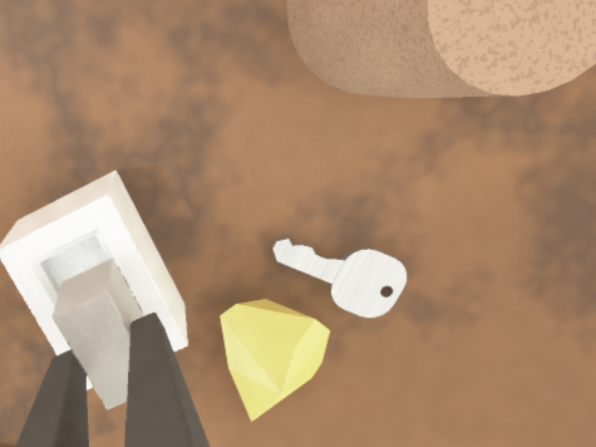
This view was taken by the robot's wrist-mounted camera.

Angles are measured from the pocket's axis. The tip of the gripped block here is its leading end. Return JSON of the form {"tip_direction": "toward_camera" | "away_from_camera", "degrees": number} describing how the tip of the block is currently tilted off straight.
{"tip_direction": "toward_camera", "degrees": 1.8}

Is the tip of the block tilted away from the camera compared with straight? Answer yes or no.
no

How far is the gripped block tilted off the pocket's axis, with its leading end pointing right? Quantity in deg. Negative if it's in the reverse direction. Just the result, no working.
-1.3

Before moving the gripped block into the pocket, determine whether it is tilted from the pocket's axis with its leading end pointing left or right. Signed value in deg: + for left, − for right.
1.3

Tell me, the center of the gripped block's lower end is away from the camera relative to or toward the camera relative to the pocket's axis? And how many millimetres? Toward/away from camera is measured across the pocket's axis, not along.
1.8 mm away

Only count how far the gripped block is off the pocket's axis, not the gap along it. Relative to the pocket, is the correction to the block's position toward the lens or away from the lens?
Toward the lens
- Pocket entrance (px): [93, 299]
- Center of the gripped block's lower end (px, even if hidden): [112, 313]
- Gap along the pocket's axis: 2.8 mm
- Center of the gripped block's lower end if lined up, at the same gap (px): [92, 303]
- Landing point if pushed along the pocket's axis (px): [112, 309]
